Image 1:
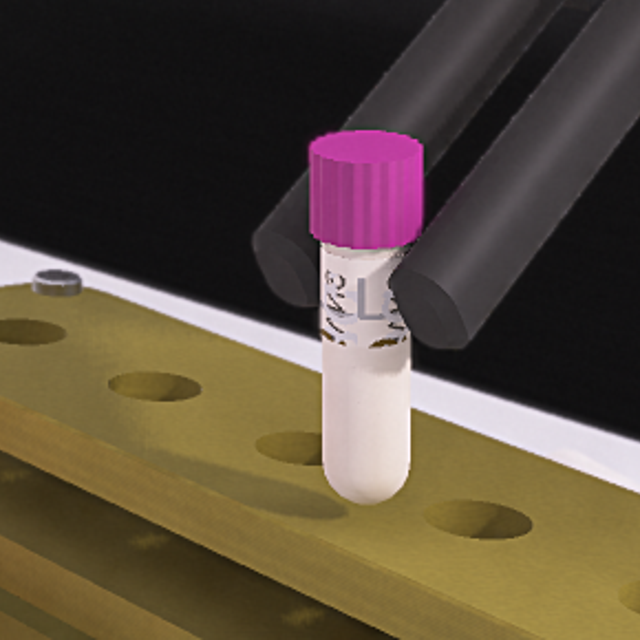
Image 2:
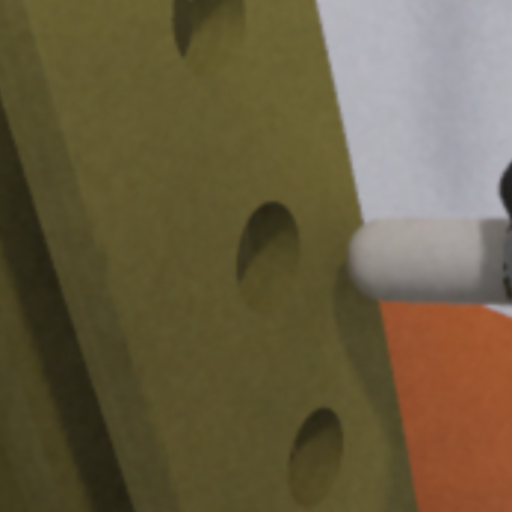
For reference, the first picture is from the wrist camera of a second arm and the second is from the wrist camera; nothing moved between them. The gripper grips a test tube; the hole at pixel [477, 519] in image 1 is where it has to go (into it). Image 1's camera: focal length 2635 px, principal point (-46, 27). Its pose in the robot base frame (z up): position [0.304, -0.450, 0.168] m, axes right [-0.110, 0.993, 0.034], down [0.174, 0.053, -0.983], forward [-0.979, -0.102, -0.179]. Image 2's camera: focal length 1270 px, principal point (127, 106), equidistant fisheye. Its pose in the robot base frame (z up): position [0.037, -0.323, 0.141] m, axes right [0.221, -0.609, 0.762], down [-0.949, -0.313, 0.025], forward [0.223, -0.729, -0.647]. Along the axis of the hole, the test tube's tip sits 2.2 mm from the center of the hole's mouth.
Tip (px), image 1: (366, 499)
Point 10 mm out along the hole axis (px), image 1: (484, 422)
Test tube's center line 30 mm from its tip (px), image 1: (365, 208)
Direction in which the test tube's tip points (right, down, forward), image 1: [0.04, 0.97, 0.26]
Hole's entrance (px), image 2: (269, 257)
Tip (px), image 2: (350, 258)
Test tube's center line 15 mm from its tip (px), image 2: (490, 261)
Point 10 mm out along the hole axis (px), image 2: (361, 268)
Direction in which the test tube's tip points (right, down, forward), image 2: [-0.82, 0.04, 0.58]
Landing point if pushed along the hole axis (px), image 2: (331, 256)
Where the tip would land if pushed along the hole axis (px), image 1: (364, 520)
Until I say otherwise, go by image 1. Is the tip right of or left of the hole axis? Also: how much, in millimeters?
Left, 10.9 mm
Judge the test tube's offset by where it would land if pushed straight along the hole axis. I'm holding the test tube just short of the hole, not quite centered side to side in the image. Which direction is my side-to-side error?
Leftward.
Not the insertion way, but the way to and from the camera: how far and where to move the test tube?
3.6 mm farther from the camera
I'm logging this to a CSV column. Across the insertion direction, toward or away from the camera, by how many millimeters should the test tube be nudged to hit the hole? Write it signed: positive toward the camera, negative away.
-3.6
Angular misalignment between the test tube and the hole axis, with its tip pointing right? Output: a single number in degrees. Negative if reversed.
3
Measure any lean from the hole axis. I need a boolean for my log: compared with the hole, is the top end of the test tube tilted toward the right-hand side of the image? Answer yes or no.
no
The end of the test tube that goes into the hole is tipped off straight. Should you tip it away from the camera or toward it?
toward
